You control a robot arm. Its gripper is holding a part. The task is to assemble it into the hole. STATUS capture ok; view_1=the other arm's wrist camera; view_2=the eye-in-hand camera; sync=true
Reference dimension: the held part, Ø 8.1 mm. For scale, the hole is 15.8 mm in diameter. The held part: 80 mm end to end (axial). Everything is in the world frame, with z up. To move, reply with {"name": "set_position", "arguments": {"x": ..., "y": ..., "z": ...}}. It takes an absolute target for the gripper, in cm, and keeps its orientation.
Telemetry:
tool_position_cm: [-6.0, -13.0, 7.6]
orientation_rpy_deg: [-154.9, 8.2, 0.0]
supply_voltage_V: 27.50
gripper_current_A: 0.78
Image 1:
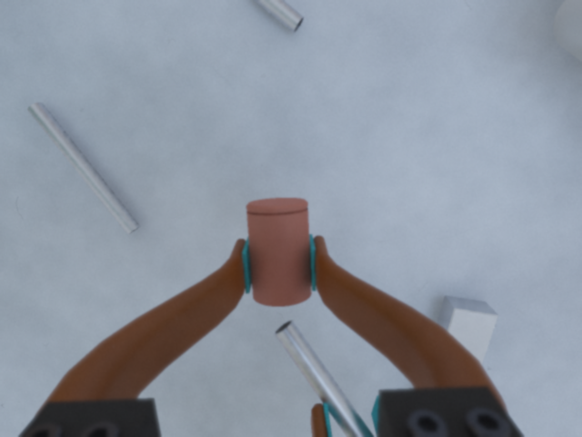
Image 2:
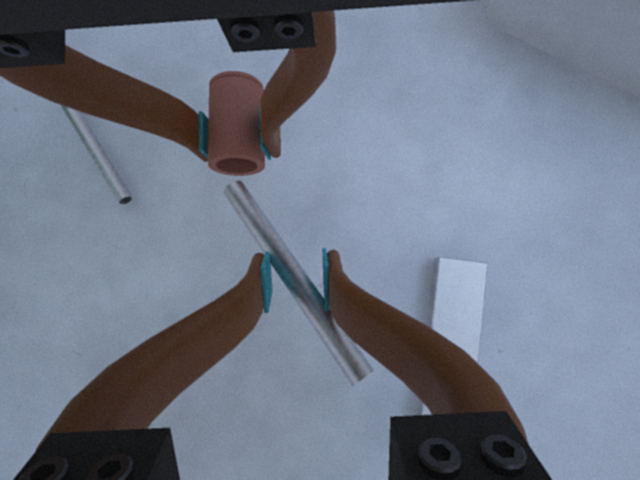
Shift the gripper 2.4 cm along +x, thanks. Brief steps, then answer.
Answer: Now at [-6.0, -13.0, 7.6]
Move by [2.4, 0.0, 0.0]
x: -6.0 + 2.4 = -3.6
y: -13.0 + 0.0 = -13.0
z: 7.6 + 0.0 = 7.6
So: {"name": "set_position", "arguments": {"x": -3.6, "y": -13.0, "z": 7.6}}
